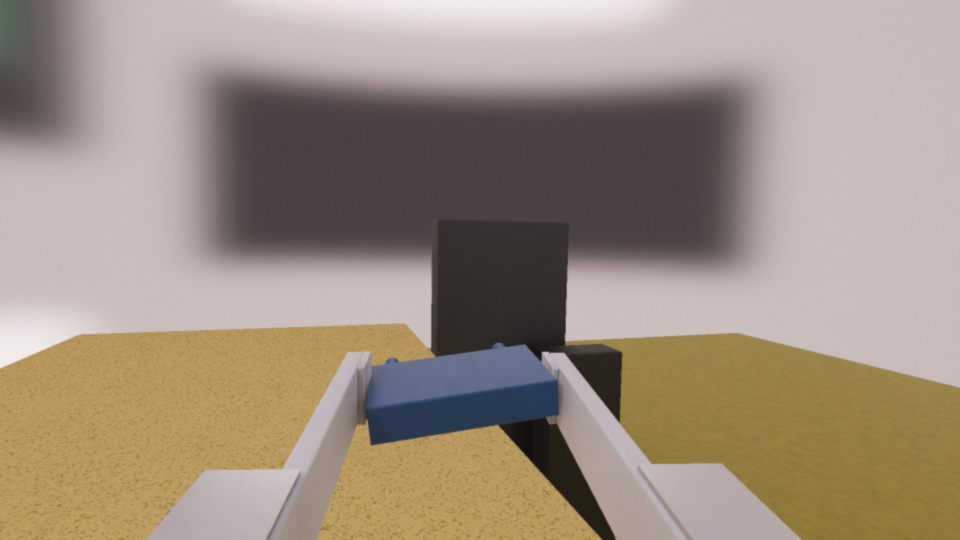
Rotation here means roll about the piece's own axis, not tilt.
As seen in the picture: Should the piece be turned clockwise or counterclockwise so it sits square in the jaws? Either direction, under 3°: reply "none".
Clockwise
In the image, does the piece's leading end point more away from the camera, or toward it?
Away
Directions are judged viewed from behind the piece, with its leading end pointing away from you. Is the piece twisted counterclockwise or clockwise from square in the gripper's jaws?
Counterclockwise
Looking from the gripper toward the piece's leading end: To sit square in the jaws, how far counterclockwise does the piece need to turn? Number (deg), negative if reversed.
-7
